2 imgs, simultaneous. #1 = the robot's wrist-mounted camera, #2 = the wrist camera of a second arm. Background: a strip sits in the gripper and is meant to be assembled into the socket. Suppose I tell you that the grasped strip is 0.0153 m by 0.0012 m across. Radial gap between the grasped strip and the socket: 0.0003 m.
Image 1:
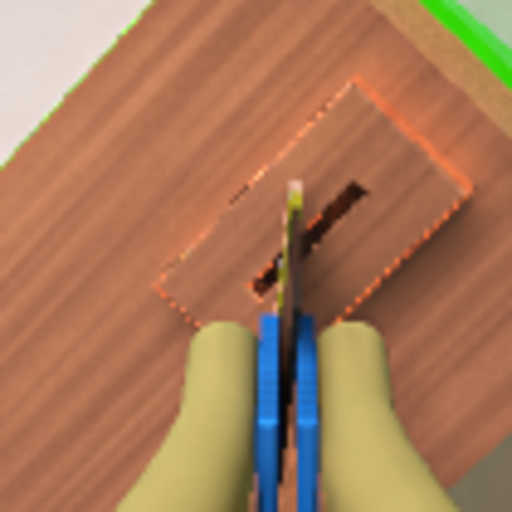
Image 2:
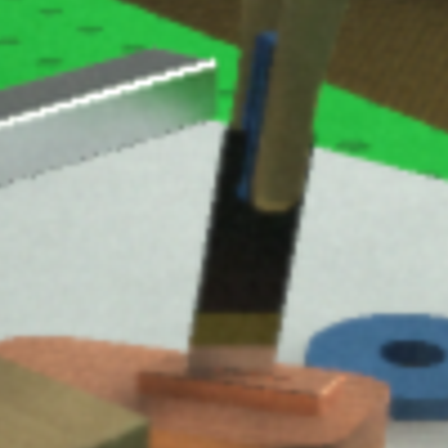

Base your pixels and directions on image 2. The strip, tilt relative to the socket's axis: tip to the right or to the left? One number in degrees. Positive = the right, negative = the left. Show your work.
Tip at (229, 368)
20 mm back along its center line: (249, 254)
If it were straight, that would be at (238, 247)
The difference has a component of 10.9 px to the right
At about 6.26 px/mm, that's 10.9 / 6.26 = 1.7 mm
Its back end leans asin(1.7 / 20) = 5° that way, so its tip points to the left
Answer: -5
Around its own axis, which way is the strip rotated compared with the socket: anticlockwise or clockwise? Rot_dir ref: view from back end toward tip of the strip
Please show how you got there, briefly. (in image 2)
Across its tip, its midline runs from (185, 368) to (272, 368)
Matched to the socket, that would run from (185, 356) to (274, 379)
So it's rolled about 37° anticlockwise
Answer: anticlockwise
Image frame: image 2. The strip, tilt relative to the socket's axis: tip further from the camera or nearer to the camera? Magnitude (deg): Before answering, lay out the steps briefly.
If it were straight, the strip would be seen about 78° from end-on
It's seen about 67° from end-on
Its back end leans 78 - 67 = 11° nearer to the camera, so its tip points further from the camera
Answer: further, 11°
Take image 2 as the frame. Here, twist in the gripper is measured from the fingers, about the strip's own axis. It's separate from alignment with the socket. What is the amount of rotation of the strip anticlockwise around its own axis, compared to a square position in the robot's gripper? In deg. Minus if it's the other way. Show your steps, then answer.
Across its tip, its midline runs from (185, 368) to (272, 368)
Square in the fingers, that would run from (187, 370) to (270, 366)
So it's rolled about 6° clockwise
Answer: -6
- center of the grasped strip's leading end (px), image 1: (287, 254)
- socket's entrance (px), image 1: (306, 241)
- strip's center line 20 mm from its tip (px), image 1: (287, 317)
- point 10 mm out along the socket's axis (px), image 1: (286, 269)
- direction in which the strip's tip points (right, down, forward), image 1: [0.00, -0.24, 0.97]
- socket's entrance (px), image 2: (241, 372)
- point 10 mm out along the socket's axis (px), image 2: (246, 312)
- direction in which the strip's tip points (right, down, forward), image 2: [-0.11, 0.90, 0.42]
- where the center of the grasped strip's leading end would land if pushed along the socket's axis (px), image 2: (229, 370)
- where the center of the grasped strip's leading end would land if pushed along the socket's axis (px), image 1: (288, 253)
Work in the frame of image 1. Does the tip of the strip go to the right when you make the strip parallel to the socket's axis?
yes
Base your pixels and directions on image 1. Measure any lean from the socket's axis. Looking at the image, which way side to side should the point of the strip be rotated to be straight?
Right
